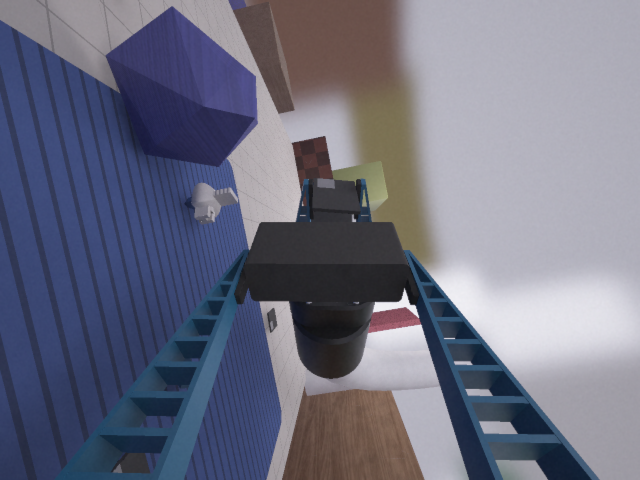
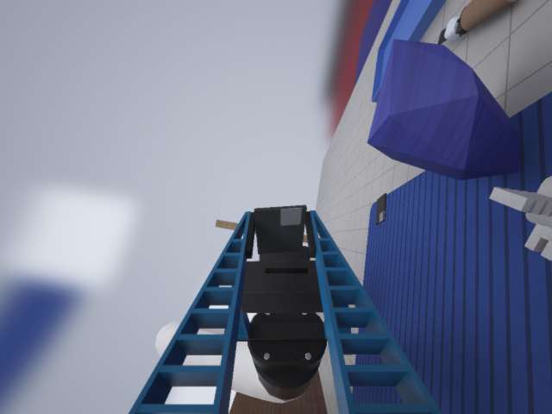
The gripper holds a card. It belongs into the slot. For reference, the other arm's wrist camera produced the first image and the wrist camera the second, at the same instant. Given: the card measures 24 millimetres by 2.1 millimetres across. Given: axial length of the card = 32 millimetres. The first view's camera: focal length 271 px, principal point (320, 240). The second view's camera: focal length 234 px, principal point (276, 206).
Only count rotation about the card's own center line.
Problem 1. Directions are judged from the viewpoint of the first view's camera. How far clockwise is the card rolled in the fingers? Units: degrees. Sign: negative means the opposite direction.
6
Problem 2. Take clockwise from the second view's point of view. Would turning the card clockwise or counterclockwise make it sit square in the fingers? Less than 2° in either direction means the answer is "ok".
clockwise
